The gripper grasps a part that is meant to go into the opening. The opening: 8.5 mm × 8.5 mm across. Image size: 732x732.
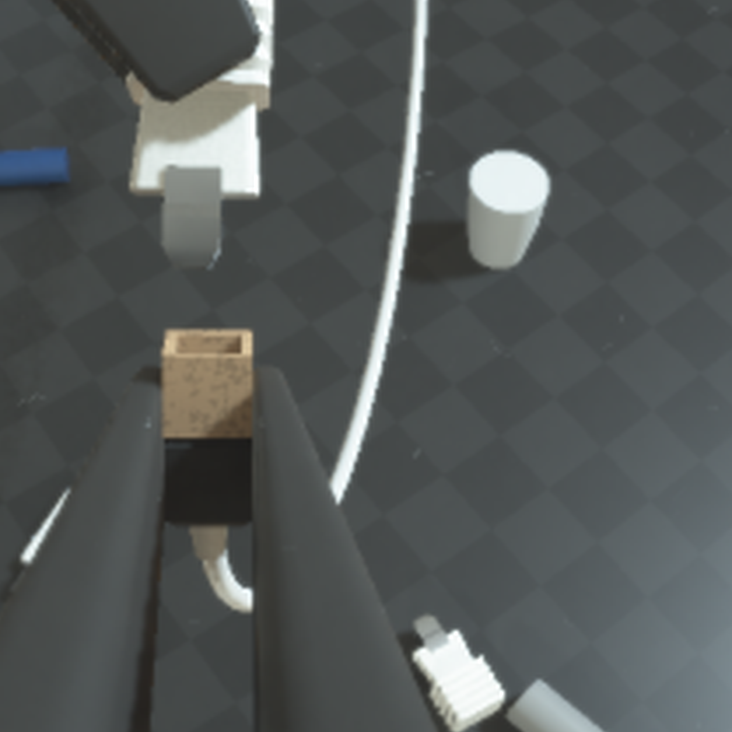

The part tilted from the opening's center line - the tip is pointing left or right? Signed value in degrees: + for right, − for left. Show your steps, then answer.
Tip at (191, 267)
20 mm back along its center line: (198, 117)
If it were straight, that would be at (190, 115)
The difference has a component of 8.1 px right
At about 7.64 px/mm, that's 8.1 / 7.64 = 1.1 mm
Its back end leans asin(1.1 / 20) = 3° that way, so its tip points left
So: -3
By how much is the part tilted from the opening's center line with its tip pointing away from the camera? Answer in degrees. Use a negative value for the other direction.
-18
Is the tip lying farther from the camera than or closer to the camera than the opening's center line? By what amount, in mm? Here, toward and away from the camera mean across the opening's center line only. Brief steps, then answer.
Tip at (191, 267), opening at (208, 343)
Gap along the axis ≈ 8.9 mm
Pushed straight in, it lands at (191, 332)
Its miss has a component of 11.3 px farther from the camera
Scale that way ≈ 2.11 px/mm
Offset = 11.3 / 2.11 = 5.4 mm
So: farther, 5.4 mm
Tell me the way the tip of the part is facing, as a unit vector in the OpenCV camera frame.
[-0.04, 0.99, -0.10]
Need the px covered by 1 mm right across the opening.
7.8
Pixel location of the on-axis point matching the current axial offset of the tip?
(207, 276)
